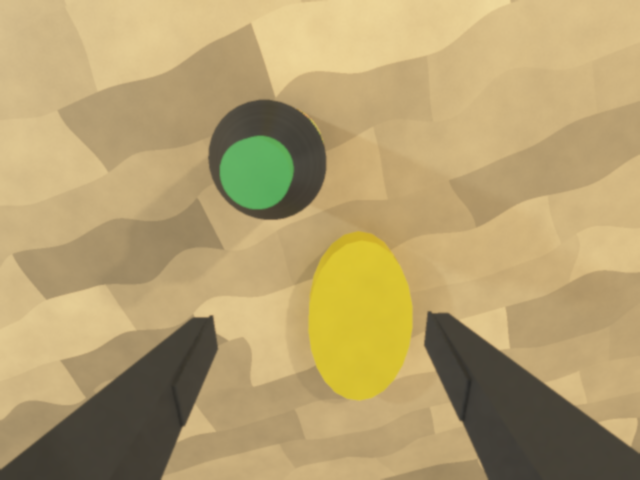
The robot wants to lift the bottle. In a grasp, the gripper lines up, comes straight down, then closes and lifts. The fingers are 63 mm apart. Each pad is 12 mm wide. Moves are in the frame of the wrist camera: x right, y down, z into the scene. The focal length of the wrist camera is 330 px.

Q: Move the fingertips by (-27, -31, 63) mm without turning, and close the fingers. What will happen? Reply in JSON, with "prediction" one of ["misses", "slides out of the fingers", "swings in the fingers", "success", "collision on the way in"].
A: {"prediction": "misses"}

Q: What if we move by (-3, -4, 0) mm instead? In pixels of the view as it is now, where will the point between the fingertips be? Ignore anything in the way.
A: (310, 317)

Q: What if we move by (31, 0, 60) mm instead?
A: (384, 296)
